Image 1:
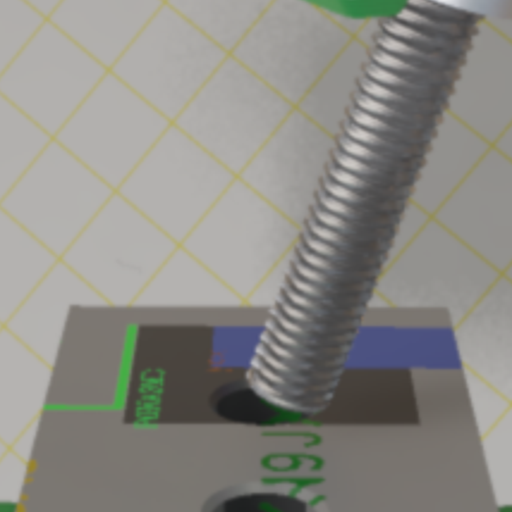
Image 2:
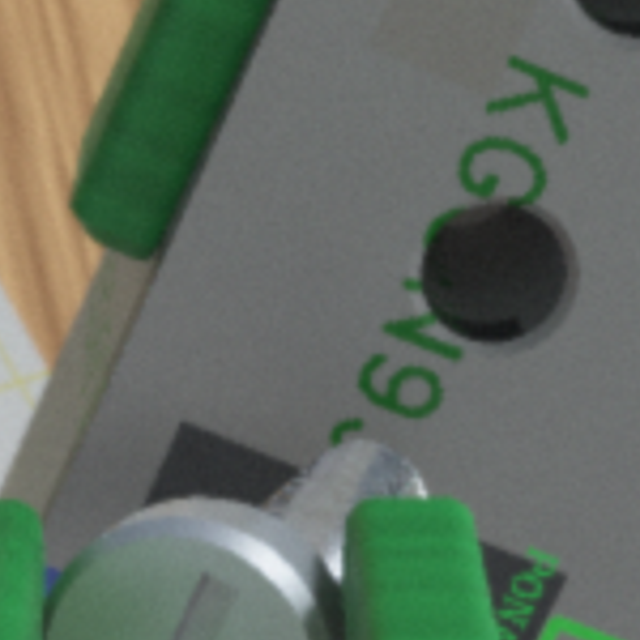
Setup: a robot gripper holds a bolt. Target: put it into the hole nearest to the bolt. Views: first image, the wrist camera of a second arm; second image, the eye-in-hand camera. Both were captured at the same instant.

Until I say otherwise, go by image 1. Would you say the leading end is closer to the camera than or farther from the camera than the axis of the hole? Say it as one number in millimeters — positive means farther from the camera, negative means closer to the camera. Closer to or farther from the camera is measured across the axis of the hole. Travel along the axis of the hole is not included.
-5.7

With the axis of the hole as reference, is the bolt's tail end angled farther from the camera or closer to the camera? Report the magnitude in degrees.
closer, 3°

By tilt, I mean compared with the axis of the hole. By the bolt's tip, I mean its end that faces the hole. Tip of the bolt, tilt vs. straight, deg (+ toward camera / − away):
-3°

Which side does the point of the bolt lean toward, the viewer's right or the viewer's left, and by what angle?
The viewer's left, 18°

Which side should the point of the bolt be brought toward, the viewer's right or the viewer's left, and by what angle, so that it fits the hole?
The viewer's right, 18°

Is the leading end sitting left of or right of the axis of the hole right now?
right

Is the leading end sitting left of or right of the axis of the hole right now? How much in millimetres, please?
right, 2.1 mm

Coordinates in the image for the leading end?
[287, 389]

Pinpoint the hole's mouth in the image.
[264, 401]

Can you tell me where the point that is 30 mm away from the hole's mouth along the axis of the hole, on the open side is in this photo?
[267, 82]

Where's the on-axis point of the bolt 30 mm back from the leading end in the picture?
[407, 78]

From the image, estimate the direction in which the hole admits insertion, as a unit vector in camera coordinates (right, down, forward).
[0.00, 0.89, 0.46]

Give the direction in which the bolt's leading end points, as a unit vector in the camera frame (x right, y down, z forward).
[-0.31, 0.81, 0.49]

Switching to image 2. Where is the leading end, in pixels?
[365, 501]

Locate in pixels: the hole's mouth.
[354, 567]

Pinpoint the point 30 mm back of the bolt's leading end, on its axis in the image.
[248, 609]

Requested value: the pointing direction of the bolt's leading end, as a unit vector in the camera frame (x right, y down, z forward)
[0.25, -0.16, 0.95]

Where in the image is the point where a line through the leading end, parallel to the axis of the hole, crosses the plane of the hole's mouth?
[362, 479]

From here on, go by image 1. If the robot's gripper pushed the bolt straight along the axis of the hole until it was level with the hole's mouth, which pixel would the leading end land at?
[287, 428]

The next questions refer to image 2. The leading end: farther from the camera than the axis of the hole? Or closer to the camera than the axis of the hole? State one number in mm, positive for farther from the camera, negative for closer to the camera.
-5.9

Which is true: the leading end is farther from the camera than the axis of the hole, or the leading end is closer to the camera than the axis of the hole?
closer
